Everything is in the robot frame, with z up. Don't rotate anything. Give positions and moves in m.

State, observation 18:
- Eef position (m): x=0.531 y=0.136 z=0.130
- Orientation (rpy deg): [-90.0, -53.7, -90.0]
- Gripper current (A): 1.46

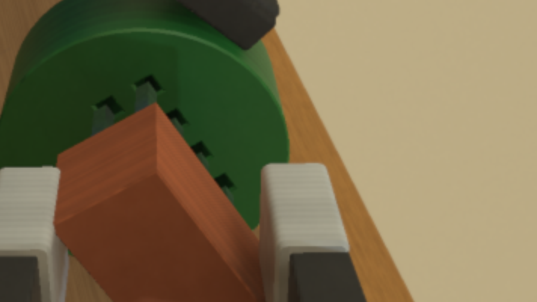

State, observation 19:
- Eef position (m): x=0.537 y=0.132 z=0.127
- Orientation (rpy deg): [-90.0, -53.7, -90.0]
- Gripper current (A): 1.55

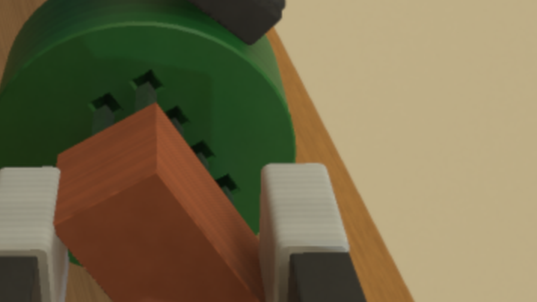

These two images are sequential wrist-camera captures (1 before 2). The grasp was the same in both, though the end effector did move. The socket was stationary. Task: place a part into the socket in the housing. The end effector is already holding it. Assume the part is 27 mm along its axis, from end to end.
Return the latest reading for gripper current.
1.55 A

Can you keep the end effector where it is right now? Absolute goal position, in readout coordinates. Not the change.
x=0.537 y=0.132 z=0.127
